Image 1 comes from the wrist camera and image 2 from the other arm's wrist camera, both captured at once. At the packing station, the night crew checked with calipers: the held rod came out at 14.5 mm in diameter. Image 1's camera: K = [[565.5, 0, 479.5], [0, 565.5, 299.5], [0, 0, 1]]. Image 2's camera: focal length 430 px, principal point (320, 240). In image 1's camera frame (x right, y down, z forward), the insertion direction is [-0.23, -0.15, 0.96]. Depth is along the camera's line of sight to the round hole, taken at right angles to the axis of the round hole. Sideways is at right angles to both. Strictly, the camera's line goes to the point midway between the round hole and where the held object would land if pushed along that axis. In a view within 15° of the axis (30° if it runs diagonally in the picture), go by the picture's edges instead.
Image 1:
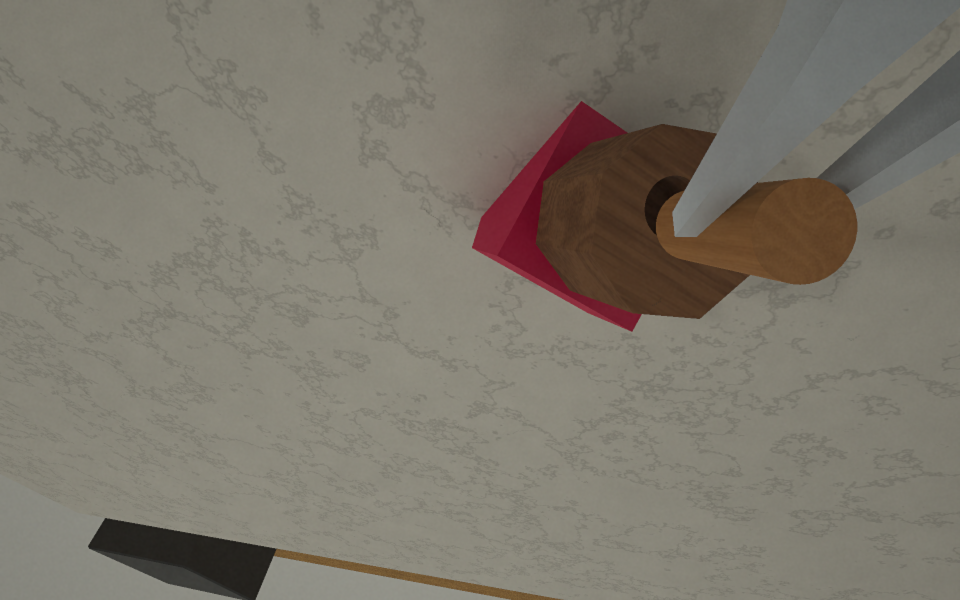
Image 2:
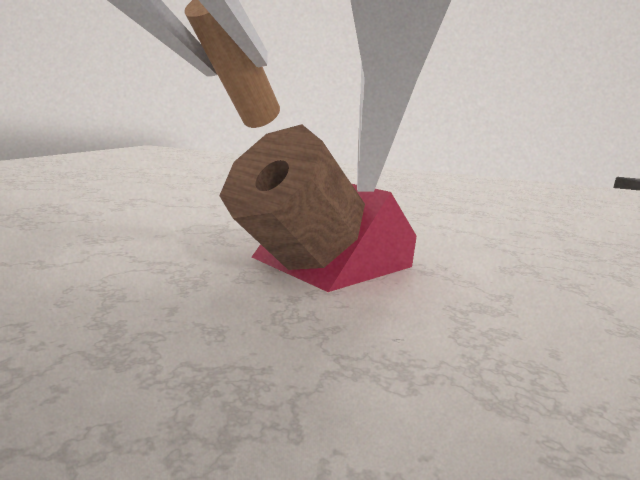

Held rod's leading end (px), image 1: (690, 225)
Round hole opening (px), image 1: (673, 208)
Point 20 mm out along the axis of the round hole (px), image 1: (724, 208)
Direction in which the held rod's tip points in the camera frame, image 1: [-0.01, -0.15, 0.99]
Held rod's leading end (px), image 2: (261, 114)
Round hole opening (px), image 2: (271, 175)
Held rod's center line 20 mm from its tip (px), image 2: (237, 65)
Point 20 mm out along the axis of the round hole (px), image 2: (242, 141)
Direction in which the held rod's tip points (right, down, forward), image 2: [0.28, 0.56, 0.78]
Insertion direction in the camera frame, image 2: [0.48, 0.54, 0.70]
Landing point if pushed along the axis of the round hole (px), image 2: (297, 161)
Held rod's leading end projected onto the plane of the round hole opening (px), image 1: (630, 222)

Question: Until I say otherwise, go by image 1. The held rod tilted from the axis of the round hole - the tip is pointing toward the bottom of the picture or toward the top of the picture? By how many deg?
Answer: 0°

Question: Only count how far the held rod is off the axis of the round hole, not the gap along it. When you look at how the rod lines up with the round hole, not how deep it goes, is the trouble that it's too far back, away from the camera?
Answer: No

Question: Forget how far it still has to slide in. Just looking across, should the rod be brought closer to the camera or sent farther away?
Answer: farther away

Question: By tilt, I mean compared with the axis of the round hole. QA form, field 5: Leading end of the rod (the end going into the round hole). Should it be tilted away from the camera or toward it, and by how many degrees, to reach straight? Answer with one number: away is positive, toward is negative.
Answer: -13°

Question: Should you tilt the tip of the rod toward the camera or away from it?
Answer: toward

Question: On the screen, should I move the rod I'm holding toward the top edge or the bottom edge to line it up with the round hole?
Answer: top

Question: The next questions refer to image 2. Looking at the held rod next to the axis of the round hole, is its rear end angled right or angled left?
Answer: Right

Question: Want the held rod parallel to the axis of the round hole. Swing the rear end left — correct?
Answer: Yes

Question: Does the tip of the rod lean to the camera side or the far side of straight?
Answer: It leans to the far side, by 8°.
